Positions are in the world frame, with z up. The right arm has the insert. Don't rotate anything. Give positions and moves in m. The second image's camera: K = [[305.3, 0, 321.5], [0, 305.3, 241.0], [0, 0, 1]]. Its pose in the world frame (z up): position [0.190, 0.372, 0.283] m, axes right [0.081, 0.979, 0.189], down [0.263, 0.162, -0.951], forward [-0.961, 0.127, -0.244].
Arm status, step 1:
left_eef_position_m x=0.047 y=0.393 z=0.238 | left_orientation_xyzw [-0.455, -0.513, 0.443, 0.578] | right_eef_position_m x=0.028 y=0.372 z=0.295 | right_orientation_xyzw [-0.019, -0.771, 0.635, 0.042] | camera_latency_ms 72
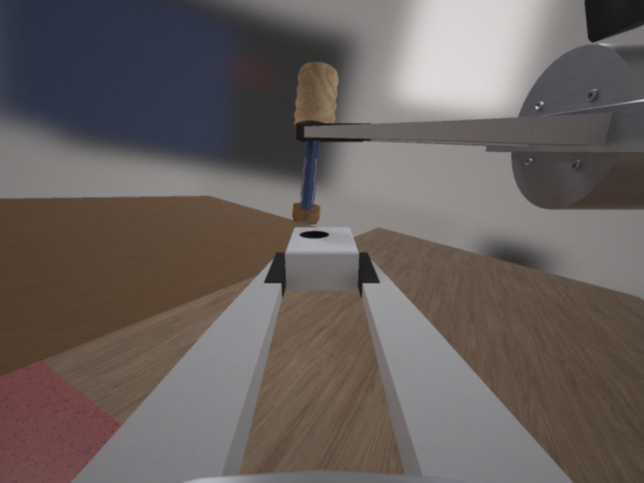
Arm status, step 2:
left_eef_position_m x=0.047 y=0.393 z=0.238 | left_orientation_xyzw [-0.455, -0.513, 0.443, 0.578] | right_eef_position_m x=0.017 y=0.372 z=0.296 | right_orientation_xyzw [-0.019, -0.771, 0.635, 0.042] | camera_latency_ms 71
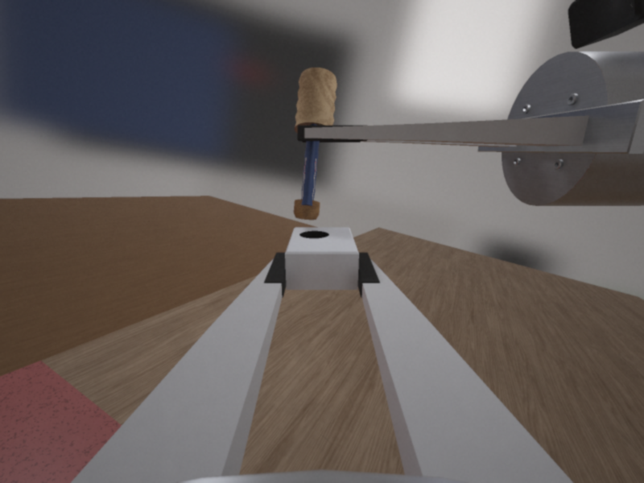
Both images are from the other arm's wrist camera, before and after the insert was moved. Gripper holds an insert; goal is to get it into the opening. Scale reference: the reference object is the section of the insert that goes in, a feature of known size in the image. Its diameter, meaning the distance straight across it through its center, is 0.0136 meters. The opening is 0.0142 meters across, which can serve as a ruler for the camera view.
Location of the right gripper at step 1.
x=0.028 y=0.372 z=0.295
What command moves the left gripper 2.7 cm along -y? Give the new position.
x=0.047 y=0.366 z=0.238
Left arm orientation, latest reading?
[-0.455, -0.513, 0.443, 0.578]
